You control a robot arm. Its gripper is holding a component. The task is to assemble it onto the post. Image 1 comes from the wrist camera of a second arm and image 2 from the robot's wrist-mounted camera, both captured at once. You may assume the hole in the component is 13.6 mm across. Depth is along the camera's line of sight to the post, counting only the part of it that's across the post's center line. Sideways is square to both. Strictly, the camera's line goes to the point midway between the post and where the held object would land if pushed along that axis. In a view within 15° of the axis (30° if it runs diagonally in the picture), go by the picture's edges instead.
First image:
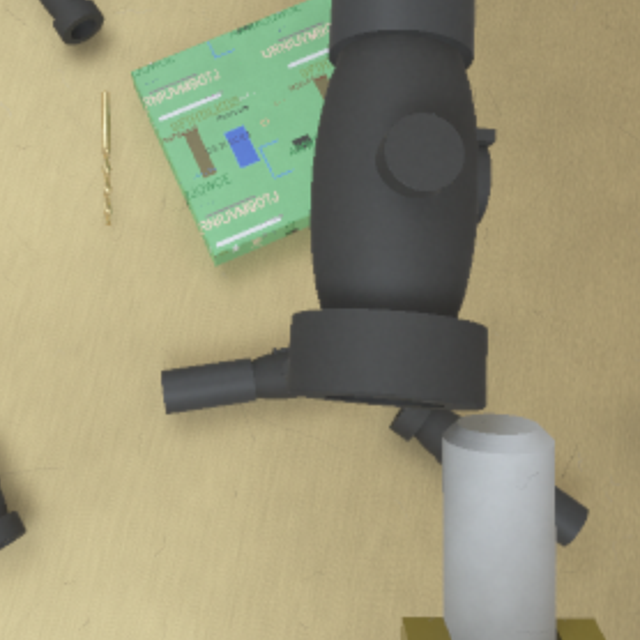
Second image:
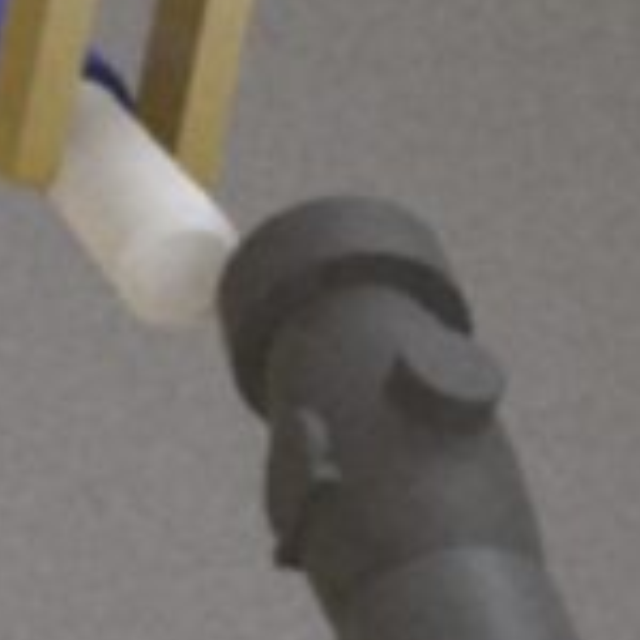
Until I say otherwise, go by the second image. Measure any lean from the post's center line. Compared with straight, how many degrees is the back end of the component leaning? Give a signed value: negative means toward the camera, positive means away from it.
+4°

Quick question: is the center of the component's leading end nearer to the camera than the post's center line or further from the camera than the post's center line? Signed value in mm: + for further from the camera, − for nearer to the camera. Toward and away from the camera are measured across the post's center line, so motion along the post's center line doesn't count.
10.0

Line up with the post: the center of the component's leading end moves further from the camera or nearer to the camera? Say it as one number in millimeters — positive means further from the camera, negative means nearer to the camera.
-10.0

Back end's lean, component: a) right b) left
b

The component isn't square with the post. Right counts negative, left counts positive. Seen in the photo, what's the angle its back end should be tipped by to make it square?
-16°
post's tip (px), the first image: (497, 423)
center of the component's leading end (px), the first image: (384, 401)
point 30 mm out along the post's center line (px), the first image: (496, 165)
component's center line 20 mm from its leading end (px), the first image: (392, 230)
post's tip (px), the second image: (186, 273)
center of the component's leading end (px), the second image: (331, 289)
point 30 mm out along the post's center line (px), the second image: (309, 423)
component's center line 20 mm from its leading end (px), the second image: (381, 434)
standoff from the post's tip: 3.2 mm
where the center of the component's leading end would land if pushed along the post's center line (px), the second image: (317, 275)
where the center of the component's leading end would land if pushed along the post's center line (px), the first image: (384, 430)
